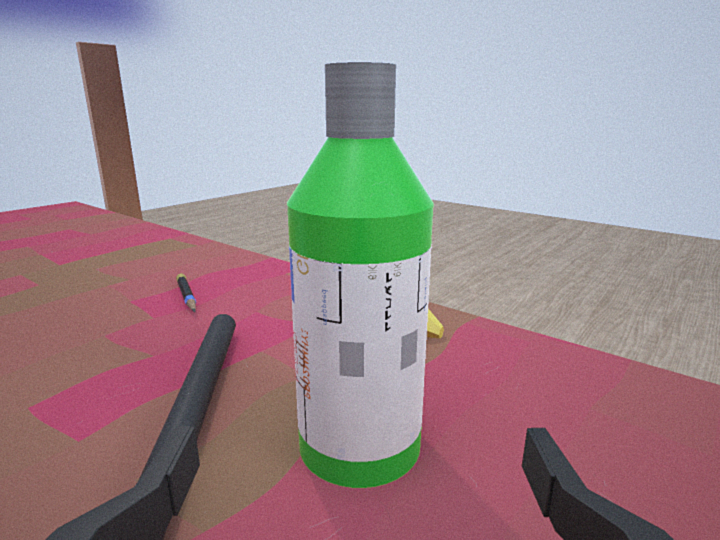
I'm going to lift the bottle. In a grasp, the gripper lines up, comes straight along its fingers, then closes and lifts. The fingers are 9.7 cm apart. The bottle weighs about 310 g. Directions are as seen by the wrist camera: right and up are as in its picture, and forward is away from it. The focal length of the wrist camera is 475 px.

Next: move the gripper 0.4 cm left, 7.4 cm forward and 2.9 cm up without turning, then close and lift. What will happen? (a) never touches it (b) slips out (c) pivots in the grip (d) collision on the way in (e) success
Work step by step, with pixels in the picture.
Open fingertips: (245, 321) and (459, 321)
Their height above the table: 7.2 cm
Way in: clear.
The fingers overlap it by 2.5 cm from their tips.
Width at the pads: 5.9 cm
Once gripped, the pads press on it about 15° from head-on.
Weight: about 310 g
Center of mass: (360, 311)
The pads can hold that.
Answer: e

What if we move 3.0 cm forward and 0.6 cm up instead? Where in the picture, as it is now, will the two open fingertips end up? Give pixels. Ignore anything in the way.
(226, 396) and (494, 397)

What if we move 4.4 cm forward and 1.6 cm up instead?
(237, 363) and (485, 364)

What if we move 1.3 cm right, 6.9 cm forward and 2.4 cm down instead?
(280, 443) and (499, 443)

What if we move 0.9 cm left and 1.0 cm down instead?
(166, 481) and (492, 482)
